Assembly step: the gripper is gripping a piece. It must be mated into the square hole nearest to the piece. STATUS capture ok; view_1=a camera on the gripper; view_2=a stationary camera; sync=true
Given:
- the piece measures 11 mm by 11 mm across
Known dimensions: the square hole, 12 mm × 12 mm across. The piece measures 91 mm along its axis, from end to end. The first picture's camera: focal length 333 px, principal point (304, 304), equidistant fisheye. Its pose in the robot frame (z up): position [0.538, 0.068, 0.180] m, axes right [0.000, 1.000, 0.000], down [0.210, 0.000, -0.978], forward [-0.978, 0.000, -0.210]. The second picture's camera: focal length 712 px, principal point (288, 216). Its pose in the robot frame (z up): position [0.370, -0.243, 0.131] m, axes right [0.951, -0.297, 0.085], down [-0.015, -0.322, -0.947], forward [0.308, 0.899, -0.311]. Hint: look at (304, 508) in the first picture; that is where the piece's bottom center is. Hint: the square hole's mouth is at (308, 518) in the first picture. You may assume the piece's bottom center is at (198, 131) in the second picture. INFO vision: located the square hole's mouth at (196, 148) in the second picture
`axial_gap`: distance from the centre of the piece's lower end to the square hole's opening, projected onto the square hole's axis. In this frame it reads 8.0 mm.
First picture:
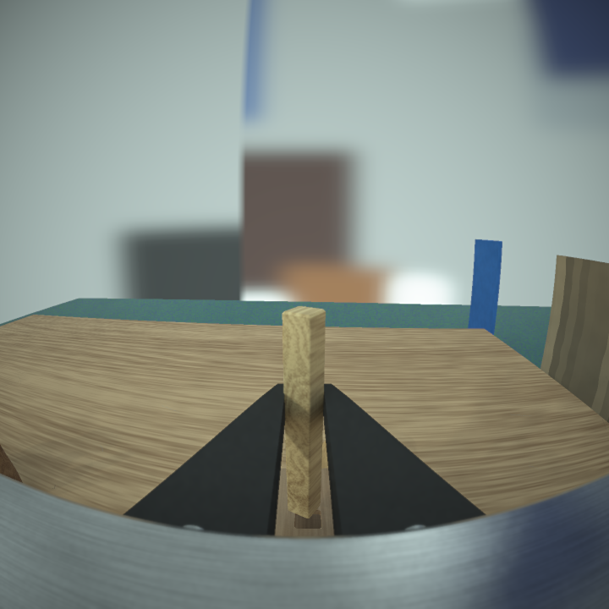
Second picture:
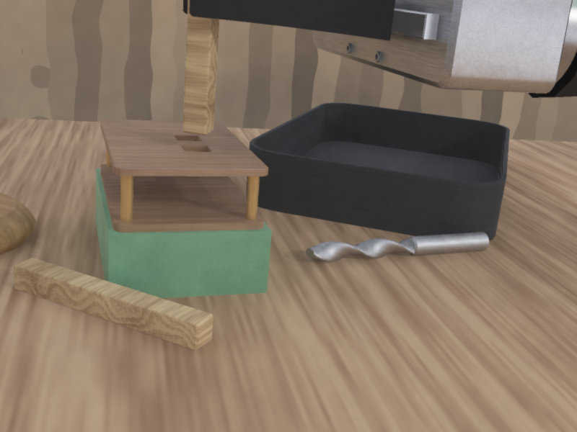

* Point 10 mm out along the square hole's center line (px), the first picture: (308, 505)
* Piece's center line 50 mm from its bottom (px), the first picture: (304, 417)
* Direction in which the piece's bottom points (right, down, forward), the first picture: [0.00, 0.98, 0.21]
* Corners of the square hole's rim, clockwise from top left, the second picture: (180, 145), (206, 145), (212, 151), (185, 151)
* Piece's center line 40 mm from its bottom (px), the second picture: (202, 40)
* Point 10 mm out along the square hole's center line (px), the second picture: (197, 126)
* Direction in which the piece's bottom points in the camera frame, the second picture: [-0.09, 0.95, 0.31]
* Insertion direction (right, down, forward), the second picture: [-0.09, 0.95, 0.31]
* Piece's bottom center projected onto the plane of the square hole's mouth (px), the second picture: (197, 149)
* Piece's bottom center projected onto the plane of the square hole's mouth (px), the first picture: (304, 519)

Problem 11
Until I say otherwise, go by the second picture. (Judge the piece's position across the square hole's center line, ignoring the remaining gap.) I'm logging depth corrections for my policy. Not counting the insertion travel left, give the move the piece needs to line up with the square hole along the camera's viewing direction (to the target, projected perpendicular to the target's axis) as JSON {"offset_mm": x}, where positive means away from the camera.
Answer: {"offset_mm": 2}

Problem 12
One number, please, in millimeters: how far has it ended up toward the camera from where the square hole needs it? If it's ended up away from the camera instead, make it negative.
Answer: +2 mm

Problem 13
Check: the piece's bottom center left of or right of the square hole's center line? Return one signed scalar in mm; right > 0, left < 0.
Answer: 1

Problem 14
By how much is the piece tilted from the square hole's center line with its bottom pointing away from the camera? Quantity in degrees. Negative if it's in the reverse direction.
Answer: 0

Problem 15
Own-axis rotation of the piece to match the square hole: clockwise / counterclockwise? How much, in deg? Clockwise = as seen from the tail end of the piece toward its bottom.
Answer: Counterclockwise, 31 deg

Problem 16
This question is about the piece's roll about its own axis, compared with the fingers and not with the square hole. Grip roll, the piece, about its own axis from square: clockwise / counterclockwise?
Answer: Clockwise

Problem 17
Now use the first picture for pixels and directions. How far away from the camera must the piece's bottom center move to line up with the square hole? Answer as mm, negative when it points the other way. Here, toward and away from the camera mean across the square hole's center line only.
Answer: 0
